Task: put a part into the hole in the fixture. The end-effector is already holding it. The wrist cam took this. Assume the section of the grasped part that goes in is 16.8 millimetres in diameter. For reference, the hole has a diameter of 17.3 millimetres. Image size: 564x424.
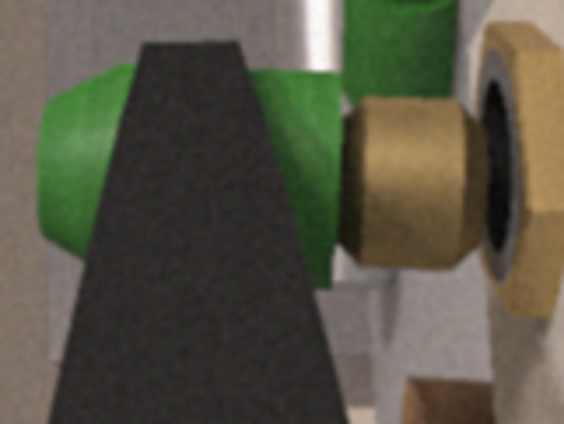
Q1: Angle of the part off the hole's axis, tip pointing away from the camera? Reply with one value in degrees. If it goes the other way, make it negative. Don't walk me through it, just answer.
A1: -3
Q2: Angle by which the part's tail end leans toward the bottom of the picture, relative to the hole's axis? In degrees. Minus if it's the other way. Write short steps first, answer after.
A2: Tip at (480, 187)
30 mm back along its center line: (173, 173)
If it were straight, that would be at (172, 194)
The difference has a component of 21.0 px toward the top of the picture
At about 10.16 px/mm, that's 21.0 / 10.16 = 2.1 mm
Its tail end leans asin(2.1 / 30) = 4° that way, so its tip points toward the bottom of the picture
=> -4
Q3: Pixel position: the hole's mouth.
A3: (495, 165)
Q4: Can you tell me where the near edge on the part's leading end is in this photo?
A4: (487, 187)
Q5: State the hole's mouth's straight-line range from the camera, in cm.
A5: 15.6 cm
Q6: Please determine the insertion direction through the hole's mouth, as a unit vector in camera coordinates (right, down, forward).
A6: [1.00, -0.03, -0.02]
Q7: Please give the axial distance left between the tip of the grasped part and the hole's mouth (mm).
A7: 1.7
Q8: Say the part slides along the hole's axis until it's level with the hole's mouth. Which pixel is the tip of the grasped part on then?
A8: (497, 186)
